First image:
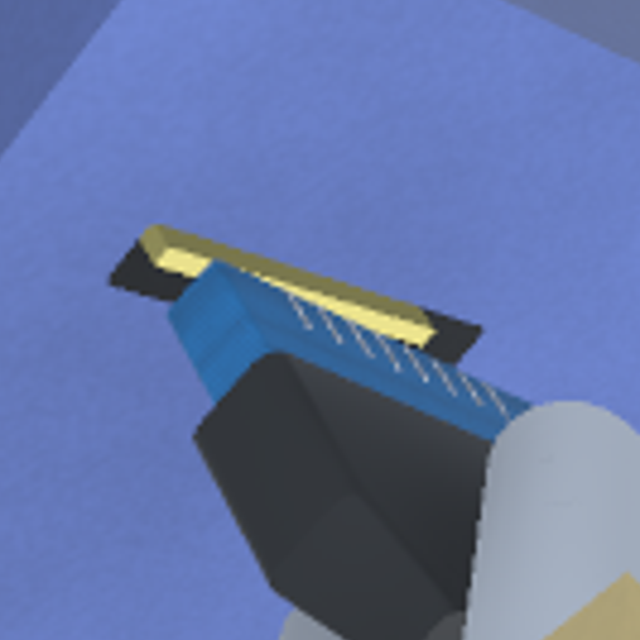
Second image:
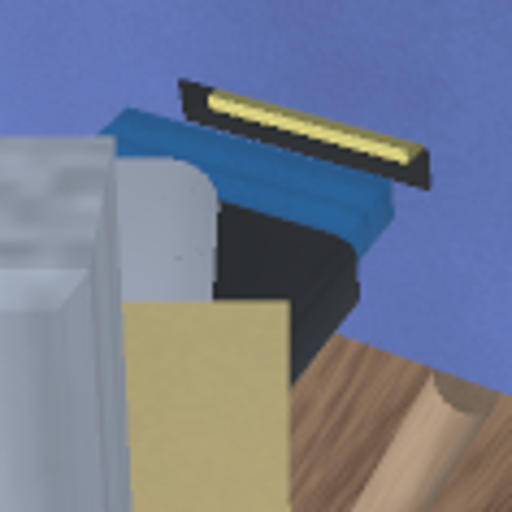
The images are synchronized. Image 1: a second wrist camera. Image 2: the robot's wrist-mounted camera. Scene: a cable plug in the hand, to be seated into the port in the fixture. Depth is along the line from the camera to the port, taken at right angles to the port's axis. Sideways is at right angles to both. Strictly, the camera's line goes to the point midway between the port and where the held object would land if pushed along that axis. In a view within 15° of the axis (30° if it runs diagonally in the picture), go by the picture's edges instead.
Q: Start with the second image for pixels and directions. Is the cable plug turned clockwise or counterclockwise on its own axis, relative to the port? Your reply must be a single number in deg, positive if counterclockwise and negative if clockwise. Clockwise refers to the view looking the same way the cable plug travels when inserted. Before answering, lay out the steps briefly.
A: Across its leading end, its midline runs from x=128, y=124 to x=394, y=199
Matched to the port, that would run from x=130, y=132 to x=394, y=191
So it's rolled about 4° clockwise
Answer: -4

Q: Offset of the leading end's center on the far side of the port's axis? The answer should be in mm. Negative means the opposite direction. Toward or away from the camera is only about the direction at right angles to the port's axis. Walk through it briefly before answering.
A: The second image: leading end at x=256, y=160, port at x=299, y=132
The first image: leading end at x=363, y=363, port at x=308, y=307
Let g be the gap along the axis, d the offset away from the second image's camera, and s the offset downward in the second image
s ≈ -0.6 mm
In the second image it looks 4.9 mm out along the axis: 0.75 g + 0.66 d = 4.9
In the first image it looks 1.0 mm across the axis (right is positive): 0.95 d + 0.31 s = 1.0
Solving: g = 5.4 mm, d = 1.2 mm
Answer: 1.2

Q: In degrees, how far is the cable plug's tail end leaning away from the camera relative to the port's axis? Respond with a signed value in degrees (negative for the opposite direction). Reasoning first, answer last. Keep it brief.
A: If it were straight, the cable plug would be seen about 51° from end-on
It's seen about 48° from end-on
Its tail end leans 51 - 48 = 3° towards the camera, so its leading end points away from the camera
Answer: -3

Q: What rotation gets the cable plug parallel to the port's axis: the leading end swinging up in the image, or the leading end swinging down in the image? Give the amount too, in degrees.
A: 5 degrees down

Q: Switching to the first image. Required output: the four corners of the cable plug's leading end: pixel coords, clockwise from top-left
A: x=212, y=254, x=540, y=406, x=493, y=458, x=160, y=315

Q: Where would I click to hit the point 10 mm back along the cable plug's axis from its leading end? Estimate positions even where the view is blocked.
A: x=426, y=467

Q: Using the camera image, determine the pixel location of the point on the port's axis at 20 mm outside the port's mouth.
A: x=449, y=530

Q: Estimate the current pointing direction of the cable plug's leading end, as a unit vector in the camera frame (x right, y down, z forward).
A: [-0.46, -0.61, 0.65]

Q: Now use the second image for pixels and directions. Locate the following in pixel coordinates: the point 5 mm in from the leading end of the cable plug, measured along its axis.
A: x=228, y=189

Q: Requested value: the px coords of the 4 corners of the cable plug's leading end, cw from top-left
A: x=125, y=104, x=393, y=178, x=395, y=220, x=132, y=144

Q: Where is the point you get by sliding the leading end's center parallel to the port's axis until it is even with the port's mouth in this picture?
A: x=289, y=133

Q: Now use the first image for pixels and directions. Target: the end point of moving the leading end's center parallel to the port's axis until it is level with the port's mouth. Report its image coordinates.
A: x=326, y=306

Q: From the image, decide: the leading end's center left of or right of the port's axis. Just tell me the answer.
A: Right

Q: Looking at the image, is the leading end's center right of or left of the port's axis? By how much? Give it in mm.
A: 1.0 mm right
